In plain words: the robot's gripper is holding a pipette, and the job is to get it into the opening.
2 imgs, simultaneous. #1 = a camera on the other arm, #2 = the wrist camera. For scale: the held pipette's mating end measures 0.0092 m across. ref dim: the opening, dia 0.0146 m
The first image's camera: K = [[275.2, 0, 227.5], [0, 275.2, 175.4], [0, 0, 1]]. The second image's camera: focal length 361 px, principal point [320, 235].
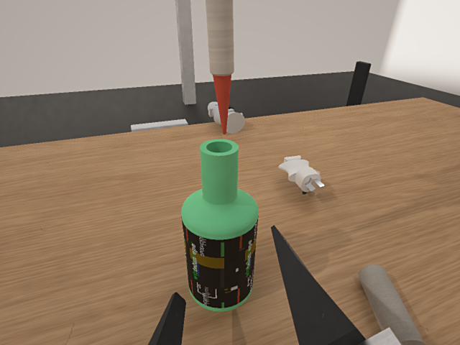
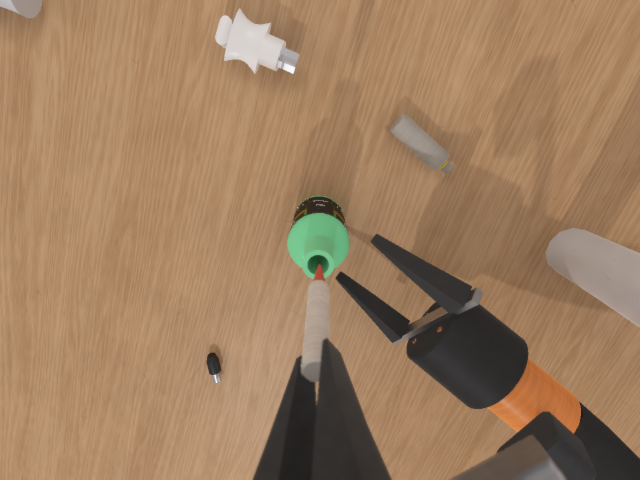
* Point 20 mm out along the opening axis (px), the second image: [317, 277]
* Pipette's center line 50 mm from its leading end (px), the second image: [318, 305]

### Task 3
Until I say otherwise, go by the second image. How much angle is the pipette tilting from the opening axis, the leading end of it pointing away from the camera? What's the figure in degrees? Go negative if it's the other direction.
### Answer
-2

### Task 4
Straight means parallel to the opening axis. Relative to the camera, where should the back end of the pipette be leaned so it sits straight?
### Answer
Toward the camera
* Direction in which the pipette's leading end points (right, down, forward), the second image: [0.01, -0.34, 0.94]

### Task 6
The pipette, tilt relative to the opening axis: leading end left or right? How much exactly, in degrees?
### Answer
Right, 1°
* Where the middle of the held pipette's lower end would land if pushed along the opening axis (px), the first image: [224, 146]
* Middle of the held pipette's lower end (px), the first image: [224, 133]
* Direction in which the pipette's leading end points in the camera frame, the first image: [0.03, 0.85, 0.53]
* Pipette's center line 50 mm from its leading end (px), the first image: [220, 29]
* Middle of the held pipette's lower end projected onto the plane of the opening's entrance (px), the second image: [319, 261]
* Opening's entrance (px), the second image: [318, 265]

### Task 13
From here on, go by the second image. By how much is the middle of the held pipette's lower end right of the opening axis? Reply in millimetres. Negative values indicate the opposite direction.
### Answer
1.1

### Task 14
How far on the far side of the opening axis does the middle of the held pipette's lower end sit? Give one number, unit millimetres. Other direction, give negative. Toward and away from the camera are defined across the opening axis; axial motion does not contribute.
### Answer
-2.8

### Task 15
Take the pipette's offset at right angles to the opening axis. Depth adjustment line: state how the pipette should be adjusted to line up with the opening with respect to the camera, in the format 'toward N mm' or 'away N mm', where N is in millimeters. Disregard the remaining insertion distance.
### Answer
away 2.8 mm
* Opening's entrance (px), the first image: [219, 146]
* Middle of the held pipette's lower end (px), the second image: [319, 265]

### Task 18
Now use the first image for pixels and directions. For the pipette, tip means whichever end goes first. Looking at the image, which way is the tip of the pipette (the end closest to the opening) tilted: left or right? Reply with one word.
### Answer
right

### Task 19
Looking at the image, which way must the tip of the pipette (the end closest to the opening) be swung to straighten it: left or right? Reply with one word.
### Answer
left

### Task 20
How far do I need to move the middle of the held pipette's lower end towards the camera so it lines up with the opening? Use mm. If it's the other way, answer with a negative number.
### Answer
0.7
